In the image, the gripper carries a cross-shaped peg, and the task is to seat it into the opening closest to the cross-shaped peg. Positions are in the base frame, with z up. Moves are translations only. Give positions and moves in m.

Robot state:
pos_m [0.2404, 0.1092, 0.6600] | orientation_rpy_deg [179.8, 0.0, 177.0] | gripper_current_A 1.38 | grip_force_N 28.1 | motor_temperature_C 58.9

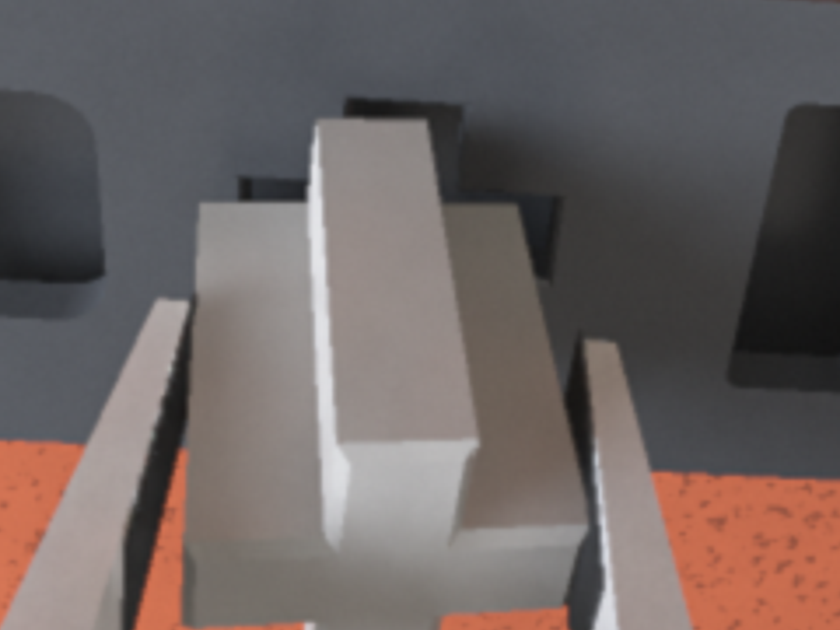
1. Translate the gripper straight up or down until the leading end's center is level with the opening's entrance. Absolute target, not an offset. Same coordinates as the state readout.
[0.2404, 0.1092, 0.6572]
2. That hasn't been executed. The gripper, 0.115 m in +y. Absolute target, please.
[0.2404, 0.2242, 0.6600]
